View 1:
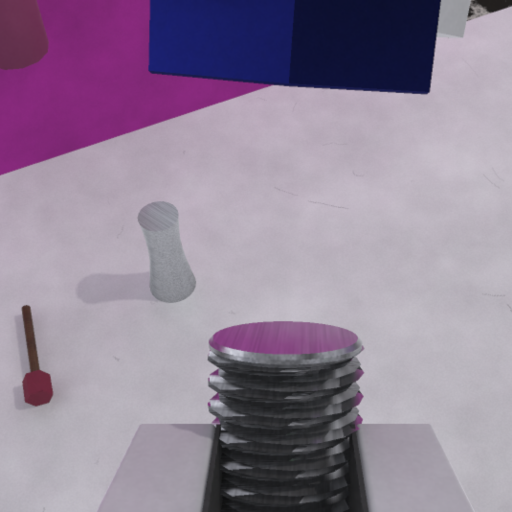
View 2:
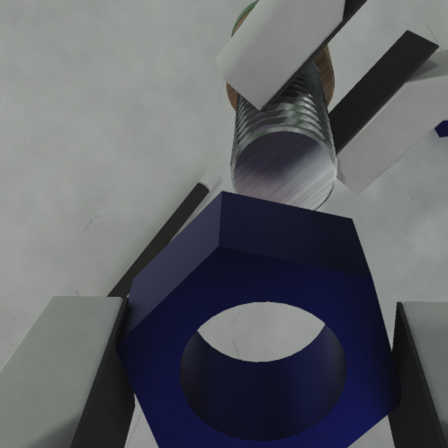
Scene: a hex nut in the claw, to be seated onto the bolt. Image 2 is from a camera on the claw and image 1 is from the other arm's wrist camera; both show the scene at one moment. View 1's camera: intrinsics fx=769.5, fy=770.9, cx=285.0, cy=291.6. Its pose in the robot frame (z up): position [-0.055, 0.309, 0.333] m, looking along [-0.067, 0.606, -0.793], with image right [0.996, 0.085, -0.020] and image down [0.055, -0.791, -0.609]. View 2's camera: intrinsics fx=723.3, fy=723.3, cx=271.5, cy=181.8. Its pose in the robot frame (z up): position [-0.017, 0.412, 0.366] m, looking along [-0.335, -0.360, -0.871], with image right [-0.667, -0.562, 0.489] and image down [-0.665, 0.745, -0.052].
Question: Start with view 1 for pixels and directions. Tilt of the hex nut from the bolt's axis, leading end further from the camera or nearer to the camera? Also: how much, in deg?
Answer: 7° further

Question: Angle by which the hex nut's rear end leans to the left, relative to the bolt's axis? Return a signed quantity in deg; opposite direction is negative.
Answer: -4

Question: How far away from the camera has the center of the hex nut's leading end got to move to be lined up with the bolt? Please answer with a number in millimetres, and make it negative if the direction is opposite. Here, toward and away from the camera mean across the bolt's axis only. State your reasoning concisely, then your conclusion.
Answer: View 1: leading end at (289, 82), bolt at (285, 336)
View 2: leading end at (260, 302), bolt at (283, 176)
Let g be the gap along the axis, d the offset away from view 1's camera, and s the offset to the right in view 1
s ≈ 0.3 mm
In view 1 it looks 31.7 mm out along the axis: 0.97 g + 0.23 d = 31.7
In view 2 it looks -4.2 mm across the axis (right is positive): -0.72 d - 0.69 s = -4.2
Solving: g = 31.4 mm, d = 5.5 mm
Answer: -5.5

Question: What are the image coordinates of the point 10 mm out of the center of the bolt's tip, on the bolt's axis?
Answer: (285, 256)

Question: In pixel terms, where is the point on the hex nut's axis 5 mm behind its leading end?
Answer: (292, 40)

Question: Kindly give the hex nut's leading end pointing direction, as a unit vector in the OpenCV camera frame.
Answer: [-0.07, 0.96, 0.29]

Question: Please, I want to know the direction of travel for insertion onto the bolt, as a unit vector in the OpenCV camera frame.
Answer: [-0.01, 0.99, 0.17]

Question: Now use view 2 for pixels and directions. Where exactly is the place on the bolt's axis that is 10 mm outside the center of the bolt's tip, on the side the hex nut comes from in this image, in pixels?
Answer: (285, 205)

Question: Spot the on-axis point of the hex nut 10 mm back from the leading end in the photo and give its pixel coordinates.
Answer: (262, 341)

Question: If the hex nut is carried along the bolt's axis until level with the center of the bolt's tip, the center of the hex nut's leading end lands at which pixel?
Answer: (261, 193)

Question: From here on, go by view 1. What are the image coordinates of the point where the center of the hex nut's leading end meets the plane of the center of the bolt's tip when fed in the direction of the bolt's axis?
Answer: (288, 327)
